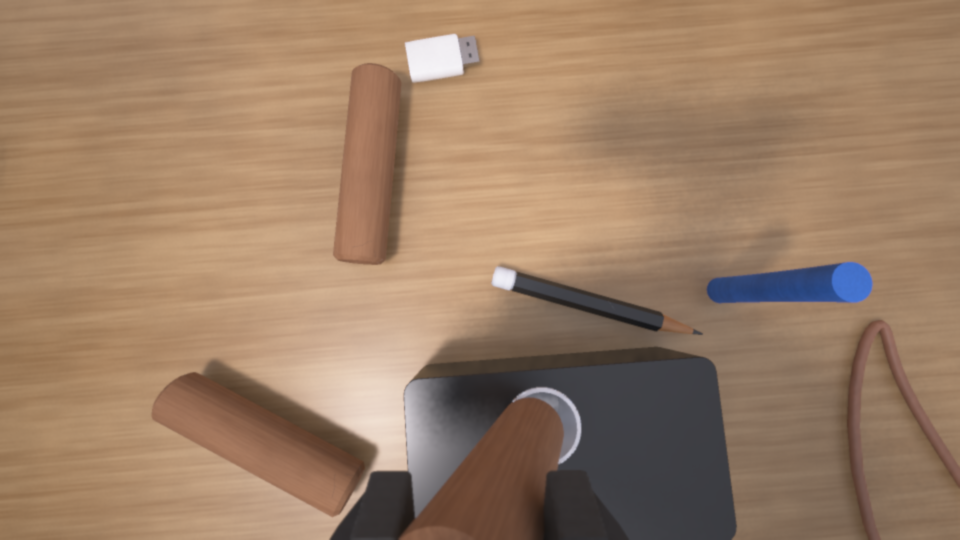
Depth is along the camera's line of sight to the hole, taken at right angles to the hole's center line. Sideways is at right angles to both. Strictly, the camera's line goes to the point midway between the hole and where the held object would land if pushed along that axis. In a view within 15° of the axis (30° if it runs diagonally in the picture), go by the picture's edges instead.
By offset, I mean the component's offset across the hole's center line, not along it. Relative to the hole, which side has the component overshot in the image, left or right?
Left

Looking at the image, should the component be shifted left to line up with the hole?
No

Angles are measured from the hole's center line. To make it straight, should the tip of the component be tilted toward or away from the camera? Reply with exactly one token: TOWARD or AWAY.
TOWARD

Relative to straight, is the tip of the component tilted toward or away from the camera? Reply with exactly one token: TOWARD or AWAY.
AWAY

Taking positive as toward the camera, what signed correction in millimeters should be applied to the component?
-2 mm

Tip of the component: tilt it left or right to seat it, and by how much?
Left by 14°

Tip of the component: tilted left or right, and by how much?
Right by 14°
